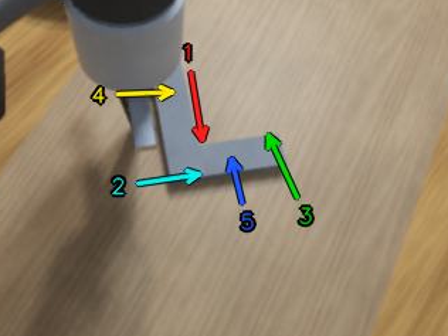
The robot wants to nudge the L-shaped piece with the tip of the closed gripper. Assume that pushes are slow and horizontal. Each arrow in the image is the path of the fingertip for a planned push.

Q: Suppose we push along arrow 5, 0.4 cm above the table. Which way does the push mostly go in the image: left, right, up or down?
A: up

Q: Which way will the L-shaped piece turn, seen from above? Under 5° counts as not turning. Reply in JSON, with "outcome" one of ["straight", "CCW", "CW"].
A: {"outcome": "CCW"}
